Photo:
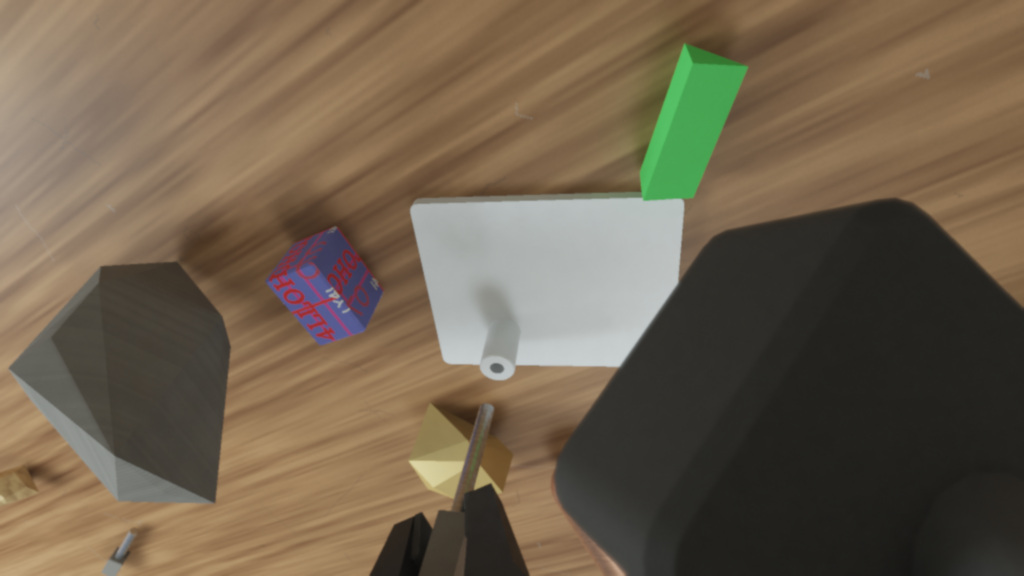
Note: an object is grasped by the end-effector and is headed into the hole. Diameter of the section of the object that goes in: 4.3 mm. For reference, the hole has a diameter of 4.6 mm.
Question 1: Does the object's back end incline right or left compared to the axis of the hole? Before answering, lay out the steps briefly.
Tip at (487, 407)
30 mm back along its center line: (462, 500)
If it were straight, that would be at (468, 499)
The difference has a component of 6.2 px left
At about 4.04 px/mm, that's 6.2 / 4.04 = 1.5 mm
Its back end leans asin(1.5 / 30) = 3° that way, so its tip points right
Final answer: Left
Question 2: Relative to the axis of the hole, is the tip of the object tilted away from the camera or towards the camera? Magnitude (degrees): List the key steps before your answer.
If it were straight, the object would be seen about 49° from end-on
It's seen about 51° from end-on
Its back end leans 51 - 49 = 2° away from the camera, so its tip points towards the camera
Final answer: Towards, 2°
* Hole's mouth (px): (497, 368)
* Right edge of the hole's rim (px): (504, 369)
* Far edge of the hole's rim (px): (495, 373)
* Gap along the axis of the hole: 17.0 mm
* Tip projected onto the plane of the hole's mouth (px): (495, 366)
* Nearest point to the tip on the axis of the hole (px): (488, 409)
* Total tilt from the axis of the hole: 4°
